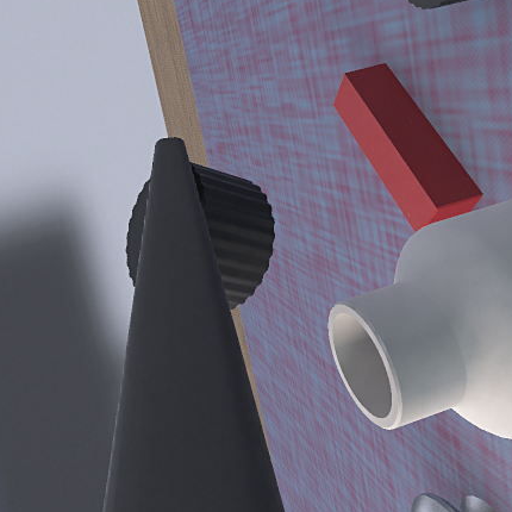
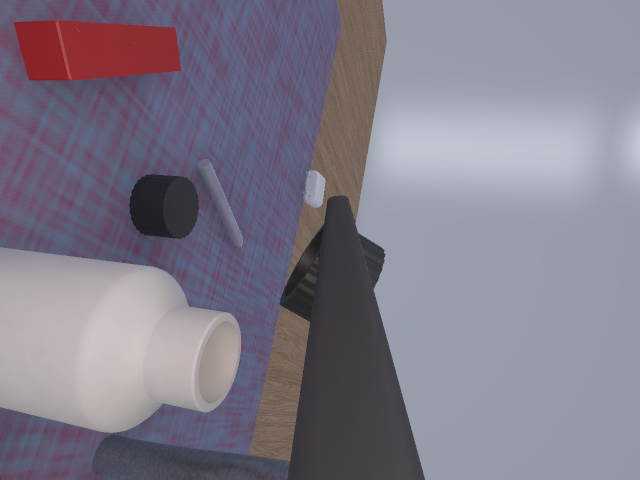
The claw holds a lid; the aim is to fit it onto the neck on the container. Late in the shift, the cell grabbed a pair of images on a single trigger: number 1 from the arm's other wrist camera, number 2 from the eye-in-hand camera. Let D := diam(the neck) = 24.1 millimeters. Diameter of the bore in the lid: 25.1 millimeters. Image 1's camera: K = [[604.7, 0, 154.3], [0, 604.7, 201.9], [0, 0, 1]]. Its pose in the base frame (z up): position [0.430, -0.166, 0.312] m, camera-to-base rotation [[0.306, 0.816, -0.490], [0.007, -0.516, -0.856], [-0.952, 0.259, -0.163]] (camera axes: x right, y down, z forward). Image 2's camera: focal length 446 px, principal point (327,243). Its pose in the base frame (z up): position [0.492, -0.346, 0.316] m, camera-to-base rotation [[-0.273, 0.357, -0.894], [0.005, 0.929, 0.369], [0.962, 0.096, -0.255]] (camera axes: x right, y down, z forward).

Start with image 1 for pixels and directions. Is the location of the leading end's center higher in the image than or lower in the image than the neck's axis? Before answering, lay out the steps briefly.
Leading end at (228,243), neck at (359,364)
Gap along the axis ≈ 10.5 mm
Pushed straight on, it lands at (269,231)
Its miss has a component of 151.7 px toward the top of the picture
Scale that way ≈ 4.86 px/mm
Offset = 151.7 / 4.86 = 31.2 mm
Final answer: higher

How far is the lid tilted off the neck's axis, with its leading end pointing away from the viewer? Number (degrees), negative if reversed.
29

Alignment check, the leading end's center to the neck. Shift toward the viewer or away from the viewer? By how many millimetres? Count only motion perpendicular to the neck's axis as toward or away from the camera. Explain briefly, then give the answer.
Image 1: leading end at (228,243), neck at (359,364)
Image 2: leading end at (305,260), neck at (220,361)
Let g be the gap along the axis, d the offset away from image 1's camera, and s the offset downward in image 1
s ≈ -31.2 mm
In image 1 it looks 16.9 mm out along the axis: 0.92 g + 0.38 d + 0.05 s = 16.9
In image 2 it looks -33.4 mm across the axis (down is positive): -0.92 d + 0.38 s = -33.4
Solving: g = 10.4 mm, d = 23.4 mm
Final answer: toward, 23.4 mm

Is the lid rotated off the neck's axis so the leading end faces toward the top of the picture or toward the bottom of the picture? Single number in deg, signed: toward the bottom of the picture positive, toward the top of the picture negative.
20
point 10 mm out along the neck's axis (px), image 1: (311,381)
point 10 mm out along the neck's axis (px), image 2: (257,368)
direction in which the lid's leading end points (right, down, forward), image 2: [-0.84, -0.51, -0.16]
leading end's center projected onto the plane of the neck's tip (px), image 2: (273,256)

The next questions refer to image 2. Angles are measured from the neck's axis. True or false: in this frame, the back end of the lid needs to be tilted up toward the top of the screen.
True
